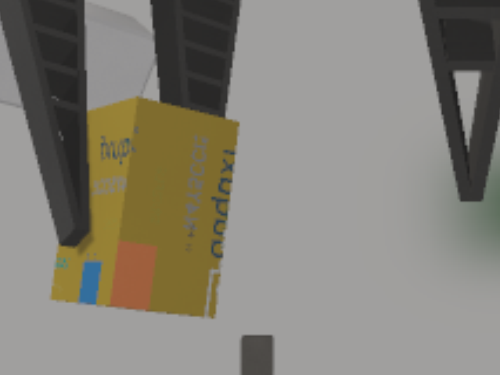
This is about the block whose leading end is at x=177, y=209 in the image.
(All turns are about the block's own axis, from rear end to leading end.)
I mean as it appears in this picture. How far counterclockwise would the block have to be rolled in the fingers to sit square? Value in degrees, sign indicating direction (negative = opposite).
-2
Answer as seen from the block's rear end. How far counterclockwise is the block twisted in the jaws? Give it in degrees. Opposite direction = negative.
-2
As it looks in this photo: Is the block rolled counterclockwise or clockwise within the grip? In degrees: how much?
Counterclockwise, 2°
